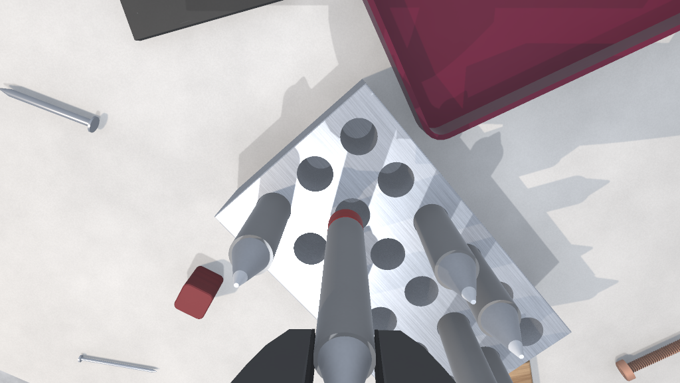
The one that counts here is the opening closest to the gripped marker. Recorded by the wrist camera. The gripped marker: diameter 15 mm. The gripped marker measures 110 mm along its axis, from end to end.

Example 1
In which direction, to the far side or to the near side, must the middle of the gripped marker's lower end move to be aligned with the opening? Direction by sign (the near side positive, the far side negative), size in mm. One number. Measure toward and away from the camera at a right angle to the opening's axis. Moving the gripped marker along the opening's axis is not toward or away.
3

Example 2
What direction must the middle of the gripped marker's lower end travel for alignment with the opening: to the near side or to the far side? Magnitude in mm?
3 mm to the near side

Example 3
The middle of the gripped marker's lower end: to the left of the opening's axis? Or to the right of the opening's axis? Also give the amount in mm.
3 mm left

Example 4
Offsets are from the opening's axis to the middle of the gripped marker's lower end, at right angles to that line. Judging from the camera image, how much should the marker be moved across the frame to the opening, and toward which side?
3 mm toward the right

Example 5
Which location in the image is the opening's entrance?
[352, 215]

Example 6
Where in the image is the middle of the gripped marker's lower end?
[345, 224]

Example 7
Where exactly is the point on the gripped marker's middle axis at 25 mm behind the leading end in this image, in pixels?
[345, 248]

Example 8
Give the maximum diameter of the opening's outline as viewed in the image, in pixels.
36

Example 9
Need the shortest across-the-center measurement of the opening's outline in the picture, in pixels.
33

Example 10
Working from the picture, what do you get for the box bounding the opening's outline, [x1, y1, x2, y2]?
[334, 198, 370, 231]

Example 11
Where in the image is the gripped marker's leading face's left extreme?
[330, 224]

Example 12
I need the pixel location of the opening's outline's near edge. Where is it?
[352, 198]

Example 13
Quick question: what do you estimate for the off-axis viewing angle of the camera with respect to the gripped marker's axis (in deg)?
21

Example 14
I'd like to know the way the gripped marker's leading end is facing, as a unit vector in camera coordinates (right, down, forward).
[0.01, -0.28, 0.96]

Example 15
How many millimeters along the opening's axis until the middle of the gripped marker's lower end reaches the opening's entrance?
4 mm

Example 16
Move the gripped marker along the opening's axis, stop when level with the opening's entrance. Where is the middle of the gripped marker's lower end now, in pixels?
[345, 221]

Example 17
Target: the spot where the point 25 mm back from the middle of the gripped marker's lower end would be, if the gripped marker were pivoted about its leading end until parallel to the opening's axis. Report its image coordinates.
[345, 248]

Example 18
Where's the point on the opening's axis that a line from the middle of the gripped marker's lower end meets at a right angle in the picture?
[352, 218]

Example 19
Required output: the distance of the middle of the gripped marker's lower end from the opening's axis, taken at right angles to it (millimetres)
4
